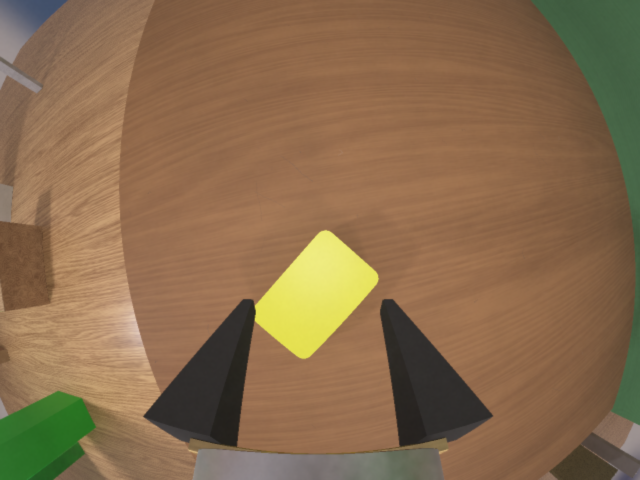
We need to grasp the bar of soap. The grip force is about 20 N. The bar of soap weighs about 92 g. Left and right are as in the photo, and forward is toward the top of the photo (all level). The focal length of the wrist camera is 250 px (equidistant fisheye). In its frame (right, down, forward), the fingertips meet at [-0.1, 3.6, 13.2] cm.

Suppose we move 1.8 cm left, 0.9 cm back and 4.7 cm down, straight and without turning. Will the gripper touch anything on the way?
Yes

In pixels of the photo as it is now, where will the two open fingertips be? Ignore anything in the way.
[247, 303] and [340, 305]

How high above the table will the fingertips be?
1.9 cm

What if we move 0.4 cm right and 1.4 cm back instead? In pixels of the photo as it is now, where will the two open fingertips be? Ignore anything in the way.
[261, 329] and [386, 329]

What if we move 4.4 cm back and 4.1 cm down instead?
[270, 350] and [365, 350]

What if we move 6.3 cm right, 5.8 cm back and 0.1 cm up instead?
[364, 396] and [464, 380]

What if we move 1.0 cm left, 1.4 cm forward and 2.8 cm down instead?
[250, 275] and [356, 276]

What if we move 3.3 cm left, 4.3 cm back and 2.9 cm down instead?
[223, 351] and [320, 356]

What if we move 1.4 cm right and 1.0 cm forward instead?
[279, 287] and [405, 286]

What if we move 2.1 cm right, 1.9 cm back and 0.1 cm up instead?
[292, 339] and [414, 335]

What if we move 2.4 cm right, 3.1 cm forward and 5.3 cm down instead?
[302, 250] and [394, 249]
